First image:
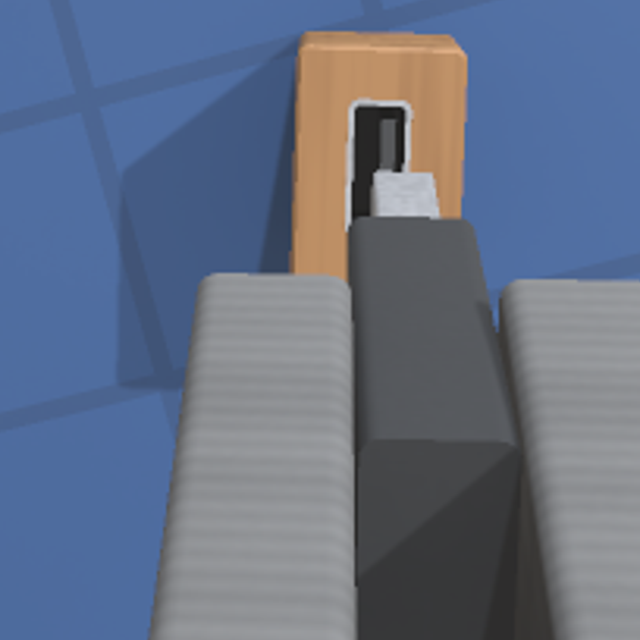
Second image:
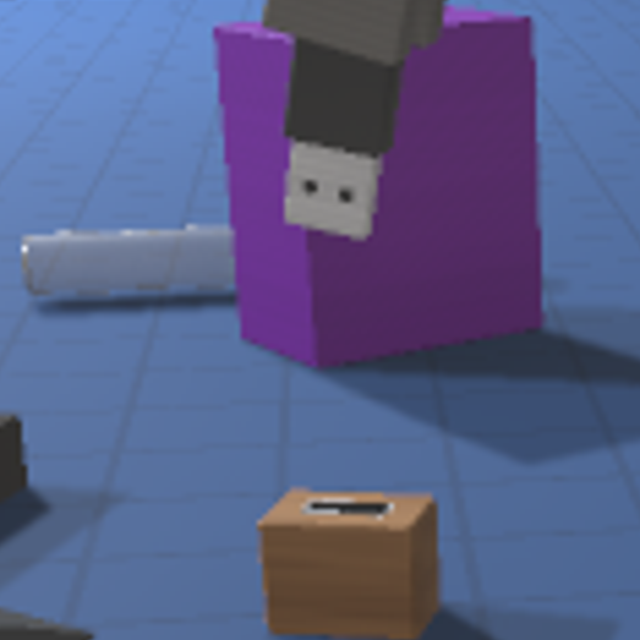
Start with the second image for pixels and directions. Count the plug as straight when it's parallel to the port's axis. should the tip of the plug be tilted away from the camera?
no

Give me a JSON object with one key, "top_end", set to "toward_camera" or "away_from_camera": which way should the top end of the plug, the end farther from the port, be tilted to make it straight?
{"top_end": "away_from_camera"}

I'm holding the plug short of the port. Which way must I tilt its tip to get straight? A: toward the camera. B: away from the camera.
A

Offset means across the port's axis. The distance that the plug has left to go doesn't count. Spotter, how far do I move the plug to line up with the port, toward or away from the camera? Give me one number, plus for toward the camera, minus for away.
+0.7 mm

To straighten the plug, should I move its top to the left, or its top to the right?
Top to the left

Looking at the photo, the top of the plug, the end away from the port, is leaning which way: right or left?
right

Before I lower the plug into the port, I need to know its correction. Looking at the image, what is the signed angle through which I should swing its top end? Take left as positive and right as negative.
11°
